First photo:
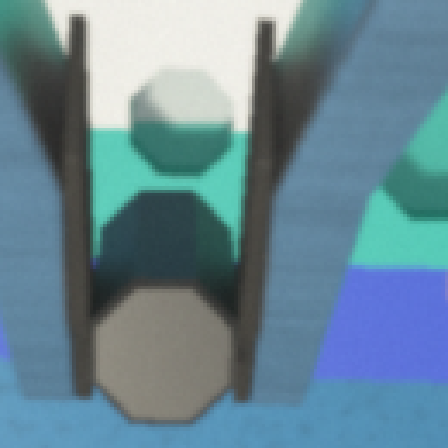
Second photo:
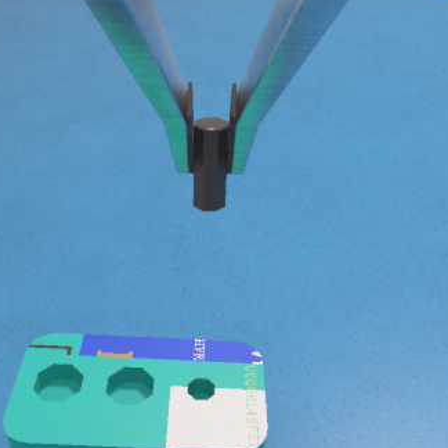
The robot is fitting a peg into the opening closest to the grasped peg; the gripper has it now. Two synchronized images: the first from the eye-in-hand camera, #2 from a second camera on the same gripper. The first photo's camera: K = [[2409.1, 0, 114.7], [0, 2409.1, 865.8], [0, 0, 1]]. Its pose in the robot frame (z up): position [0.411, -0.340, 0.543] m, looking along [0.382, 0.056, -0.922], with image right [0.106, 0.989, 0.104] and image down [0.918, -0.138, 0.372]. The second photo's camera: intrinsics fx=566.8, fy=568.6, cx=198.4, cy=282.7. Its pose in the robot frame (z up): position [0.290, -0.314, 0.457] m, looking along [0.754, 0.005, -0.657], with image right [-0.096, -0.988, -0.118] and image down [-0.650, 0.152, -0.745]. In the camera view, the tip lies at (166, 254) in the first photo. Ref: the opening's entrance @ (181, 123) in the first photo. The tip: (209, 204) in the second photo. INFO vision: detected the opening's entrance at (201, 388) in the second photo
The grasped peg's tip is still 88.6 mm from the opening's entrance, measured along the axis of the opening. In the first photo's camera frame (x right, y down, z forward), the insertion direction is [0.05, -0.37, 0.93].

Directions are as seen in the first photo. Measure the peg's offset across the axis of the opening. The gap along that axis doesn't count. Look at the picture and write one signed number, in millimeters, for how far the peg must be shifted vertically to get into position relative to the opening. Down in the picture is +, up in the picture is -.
-2.3 mm

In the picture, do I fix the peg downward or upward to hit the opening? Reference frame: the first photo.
Fix it upward in the picture.

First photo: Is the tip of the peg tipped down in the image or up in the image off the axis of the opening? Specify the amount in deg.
6.8° up

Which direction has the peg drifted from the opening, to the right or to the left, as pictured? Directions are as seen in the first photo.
It has drifted to the right.

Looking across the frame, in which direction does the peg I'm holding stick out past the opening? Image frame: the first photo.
To the right.

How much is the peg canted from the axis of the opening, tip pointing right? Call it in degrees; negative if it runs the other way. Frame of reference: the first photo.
-1.5
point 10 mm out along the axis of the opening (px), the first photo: (179, 131)
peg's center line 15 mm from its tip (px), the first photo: (164, 309)
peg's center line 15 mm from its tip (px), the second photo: (210, 159)
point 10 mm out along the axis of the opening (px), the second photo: (202, 373)
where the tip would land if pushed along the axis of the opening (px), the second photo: (198, 384)
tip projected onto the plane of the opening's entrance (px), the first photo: (191, 145)
